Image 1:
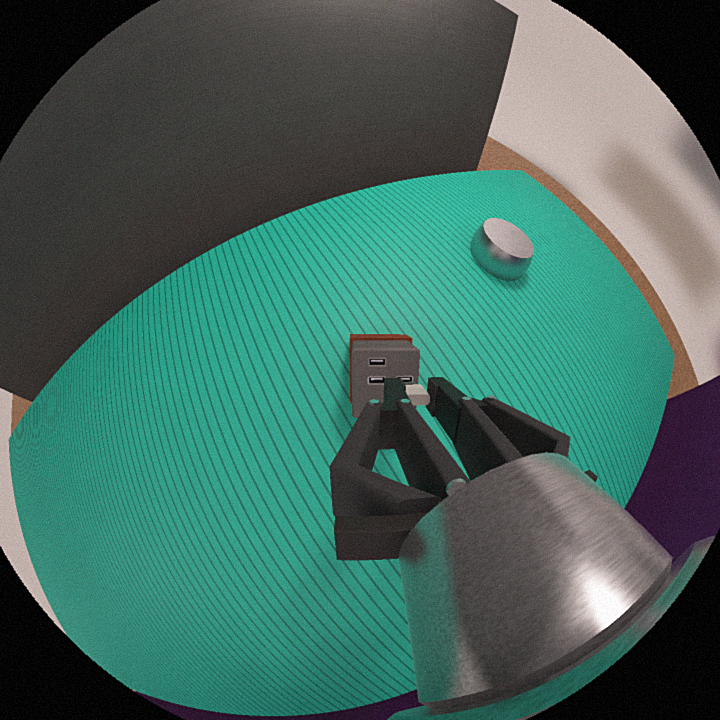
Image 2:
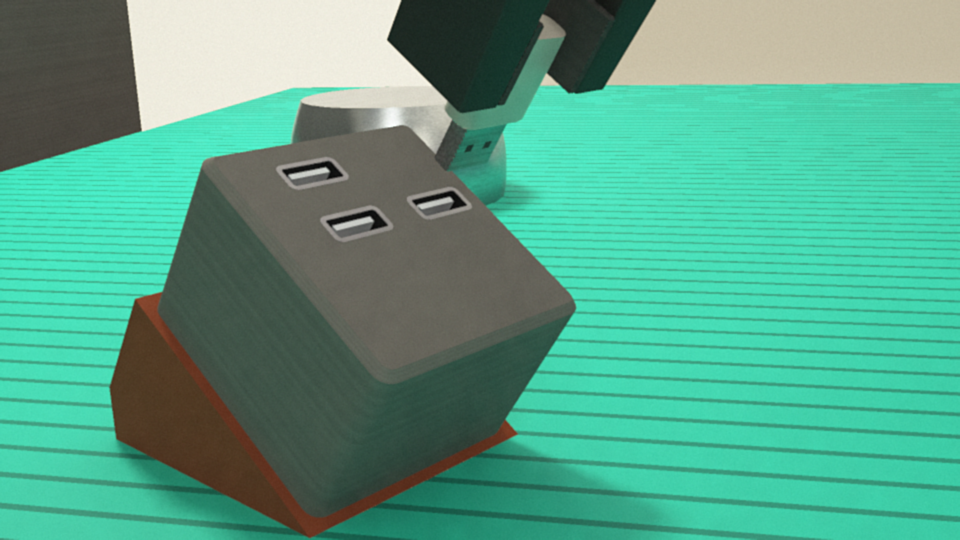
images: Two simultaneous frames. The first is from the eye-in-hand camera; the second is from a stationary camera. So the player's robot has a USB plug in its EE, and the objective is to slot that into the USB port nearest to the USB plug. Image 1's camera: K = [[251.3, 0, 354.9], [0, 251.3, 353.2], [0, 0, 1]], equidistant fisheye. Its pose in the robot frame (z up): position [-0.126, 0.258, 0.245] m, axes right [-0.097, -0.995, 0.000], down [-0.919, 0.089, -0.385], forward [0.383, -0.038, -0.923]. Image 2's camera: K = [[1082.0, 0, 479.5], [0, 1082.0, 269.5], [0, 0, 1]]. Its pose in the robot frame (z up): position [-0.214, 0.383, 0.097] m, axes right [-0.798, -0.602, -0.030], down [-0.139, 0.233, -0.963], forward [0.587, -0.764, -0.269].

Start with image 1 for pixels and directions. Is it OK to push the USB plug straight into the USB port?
Yes. It's lined up and straight, so guide it straight in.
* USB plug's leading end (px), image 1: [407, 384]
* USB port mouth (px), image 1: [404, 380]
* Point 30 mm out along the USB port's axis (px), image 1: [412, 392]
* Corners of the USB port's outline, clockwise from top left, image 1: [396, 377], [412, 376], [411, 382], [396, 383]
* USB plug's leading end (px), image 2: [460, 161]
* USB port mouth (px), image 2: [439, 203]
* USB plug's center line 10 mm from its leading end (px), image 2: [479, 122]
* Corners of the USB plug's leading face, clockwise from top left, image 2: [432, 158], [473, 150], [487, 163], [446, 172]
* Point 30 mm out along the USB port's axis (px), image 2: [496, 87]
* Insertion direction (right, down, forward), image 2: [-0.39, 0.71, 0.59]
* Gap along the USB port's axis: 11.4 mm
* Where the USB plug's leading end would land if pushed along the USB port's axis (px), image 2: [439, 203]
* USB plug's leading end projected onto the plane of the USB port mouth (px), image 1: [404, 380]
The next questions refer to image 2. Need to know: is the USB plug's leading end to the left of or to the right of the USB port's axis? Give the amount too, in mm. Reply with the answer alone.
0.0 mm
